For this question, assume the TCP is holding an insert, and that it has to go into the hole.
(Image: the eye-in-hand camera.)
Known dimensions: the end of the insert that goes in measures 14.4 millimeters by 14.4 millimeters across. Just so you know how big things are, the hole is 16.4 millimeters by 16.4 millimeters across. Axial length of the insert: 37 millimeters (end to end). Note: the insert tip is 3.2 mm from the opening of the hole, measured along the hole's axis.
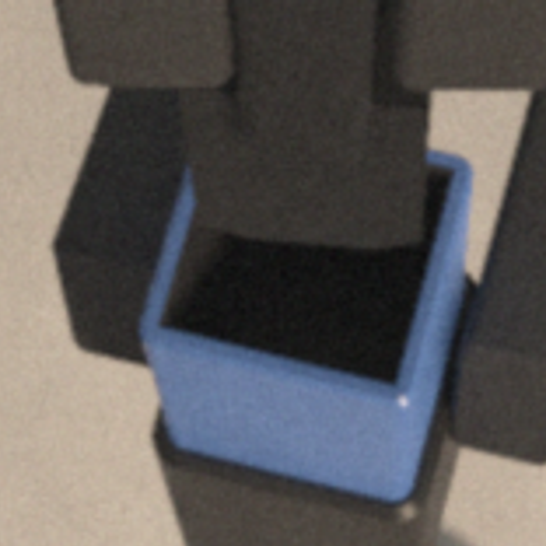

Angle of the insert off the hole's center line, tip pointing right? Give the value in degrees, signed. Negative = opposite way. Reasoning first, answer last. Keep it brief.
Tip at (317, 191)
10 mm back along its center line: (316, 100)
If it were straight, that would be at (312, 107)
The difference has a component of 4.4 px right
At about 15.82 px/mm, that's 4.4 / 15.82 = 0.3 mm
Its rear end leans asin(0.3 / 10) = 2° that way, so its tip points left
Final answer: -2

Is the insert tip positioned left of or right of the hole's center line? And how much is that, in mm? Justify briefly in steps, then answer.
Tip at (317, 191), hole at (308, 247)
Gap along the axis ≈ 3.2 mm
Pushed straight in, it lands at (319, 215)
Its miss has a component of 13.1 px right
Scale that way ≈ 14.25 px/mm
Offset = 13.1 / 14.25 = 0.9 mm
Final answer: right, 0.9 mm

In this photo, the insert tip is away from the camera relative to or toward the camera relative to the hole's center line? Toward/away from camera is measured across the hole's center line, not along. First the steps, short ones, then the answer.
Tip at (317, 191), hole at (308, 247)
Gap along the axis ≈ 3.2 mm
Pushed straight in, it lands at (319, 215)
Its miss has a component of 31.4 px away from the camera
Scale that way ≈ 13.14 px/mm
Offset = 31.4 / 13.14 = 2.4 mm
Final answer: away

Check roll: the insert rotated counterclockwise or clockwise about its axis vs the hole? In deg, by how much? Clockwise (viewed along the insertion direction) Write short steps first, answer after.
Across its tip, its midline runs from (259, 186) to (375, 196)
Matched to the hole, that would run from (261, 176) to (374, 205)
So it's rolled about 11° counterclockwise
Final answer: counterclockwise, 11 deg

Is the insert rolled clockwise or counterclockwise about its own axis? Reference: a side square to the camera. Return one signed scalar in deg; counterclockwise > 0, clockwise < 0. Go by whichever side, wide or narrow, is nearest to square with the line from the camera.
-5

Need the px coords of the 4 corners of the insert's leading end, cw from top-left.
(263, 135), (379, 144), (372, 248), (254, 238)

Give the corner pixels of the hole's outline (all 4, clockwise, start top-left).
(225, 115), (450, 172), (392, 381), (163, 323)

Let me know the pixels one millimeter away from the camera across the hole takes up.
13.2
